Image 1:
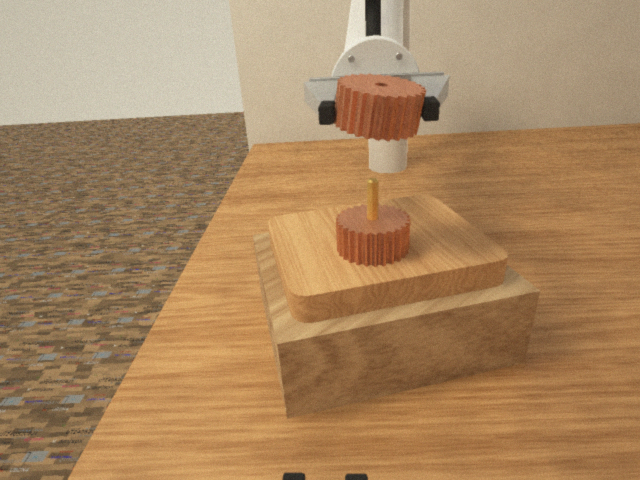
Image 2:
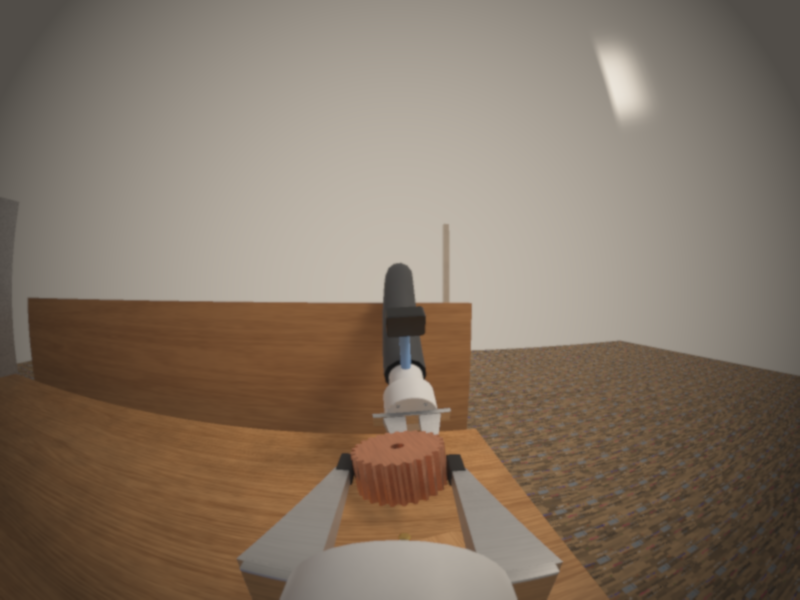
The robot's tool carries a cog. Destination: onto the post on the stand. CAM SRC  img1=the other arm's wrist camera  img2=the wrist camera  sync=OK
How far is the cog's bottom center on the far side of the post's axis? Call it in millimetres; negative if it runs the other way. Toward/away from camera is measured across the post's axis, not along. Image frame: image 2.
6.0
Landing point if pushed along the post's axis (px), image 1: (375, 182)

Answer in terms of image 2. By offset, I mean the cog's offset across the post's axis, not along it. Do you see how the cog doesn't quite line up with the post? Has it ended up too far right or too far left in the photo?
It's ended up too far left.

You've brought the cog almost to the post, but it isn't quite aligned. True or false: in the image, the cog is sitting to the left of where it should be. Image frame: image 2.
True
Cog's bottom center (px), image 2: (402, 483)
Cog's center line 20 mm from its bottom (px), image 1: (380, 89)
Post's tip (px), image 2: (404, 535)
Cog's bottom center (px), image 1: (375, 125)
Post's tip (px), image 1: (372, 179)
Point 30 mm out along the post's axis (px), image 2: (405, 496)
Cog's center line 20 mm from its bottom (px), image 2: (397, 450)

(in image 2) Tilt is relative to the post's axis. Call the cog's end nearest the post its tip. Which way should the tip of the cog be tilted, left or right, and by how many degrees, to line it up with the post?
Left, 8 degrees

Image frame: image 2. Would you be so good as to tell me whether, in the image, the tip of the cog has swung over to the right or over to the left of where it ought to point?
It has swung 8° over to the right.
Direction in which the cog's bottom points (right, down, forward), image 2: [0.13, 0.99, -0.09]

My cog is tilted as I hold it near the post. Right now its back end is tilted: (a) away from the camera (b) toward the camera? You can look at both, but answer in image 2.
a

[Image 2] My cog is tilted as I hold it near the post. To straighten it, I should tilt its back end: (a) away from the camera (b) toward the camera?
b
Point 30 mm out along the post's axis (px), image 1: (372, 130)
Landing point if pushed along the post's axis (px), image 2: (402, 528)
